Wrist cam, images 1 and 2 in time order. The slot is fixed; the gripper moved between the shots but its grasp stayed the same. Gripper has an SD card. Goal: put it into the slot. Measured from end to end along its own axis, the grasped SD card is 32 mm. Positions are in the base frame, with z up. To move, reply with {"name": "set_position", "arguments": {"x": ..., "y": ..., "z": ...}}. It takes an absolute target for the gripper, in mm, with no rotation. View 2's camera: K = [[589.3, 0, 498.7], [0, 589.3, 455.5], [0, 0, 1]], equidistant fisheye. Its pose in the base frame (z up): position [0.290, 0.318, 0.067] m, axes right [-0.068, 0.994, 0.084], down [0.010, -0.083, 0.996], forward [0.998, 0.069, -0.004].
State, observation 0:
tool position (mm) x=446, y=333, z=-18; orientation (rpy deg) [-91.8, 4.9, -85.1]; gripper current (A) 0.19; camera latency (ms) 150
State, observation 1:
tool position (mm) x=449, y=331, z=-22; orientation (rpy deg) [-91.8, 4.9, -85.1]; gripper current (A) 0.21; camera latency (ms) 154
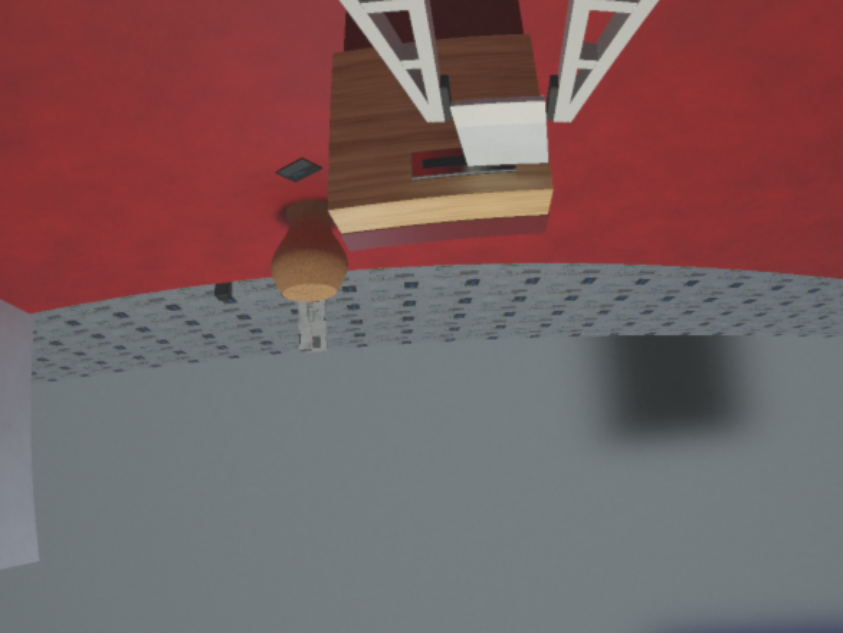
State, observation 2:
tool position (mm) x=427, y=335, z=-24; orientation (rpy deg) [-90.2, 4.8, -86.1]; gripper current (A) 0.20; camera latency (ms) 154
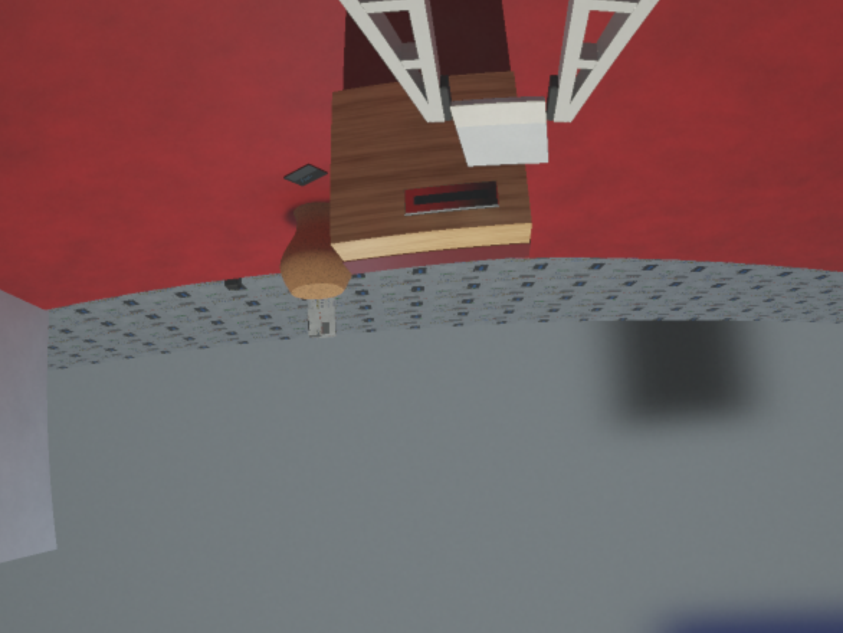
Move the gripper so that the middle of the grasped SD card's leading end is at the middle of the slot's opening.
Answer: {"name": "set_position", "arguments": {"x": 452, "y": 318, "z": -25}}

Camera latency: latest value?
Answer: 154 ms

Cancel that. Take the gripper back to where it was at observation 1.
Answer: {"name": "set_position", "arguments": {"x": 449, "y": 331, "z": -22}}

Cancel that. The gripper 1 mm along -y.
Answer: {"name": "set_position", "arguments": {"x": 427, "y": 334, "z": -24}}
